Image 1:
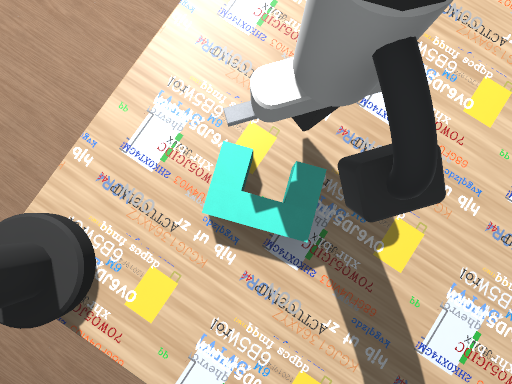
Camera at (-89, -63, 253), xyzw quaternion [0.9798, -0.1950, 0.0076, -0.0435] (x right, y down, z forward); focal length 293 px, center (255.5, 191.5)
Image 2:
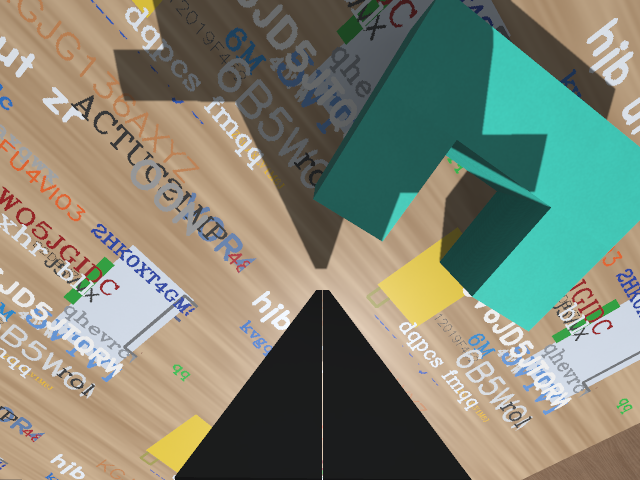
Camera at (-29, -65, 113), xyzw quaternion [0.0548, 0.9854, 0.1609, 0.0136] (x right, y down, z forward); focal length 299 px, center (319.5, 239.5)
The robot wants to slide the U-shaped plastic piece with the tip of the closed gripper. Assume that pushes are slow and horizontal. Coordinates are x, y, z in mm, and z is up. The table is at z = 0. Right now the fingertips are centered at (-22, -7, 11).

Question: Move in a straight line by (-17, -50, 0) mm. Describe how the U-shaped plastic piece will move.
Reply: It slides, and turns clockwise by about 20° (seen from above).

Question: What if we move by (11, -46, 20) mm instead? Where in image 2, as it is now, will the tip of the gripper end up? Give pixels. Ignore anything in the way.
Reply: (265, 191)

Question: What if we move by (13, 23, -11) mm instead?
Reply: (300, 335)
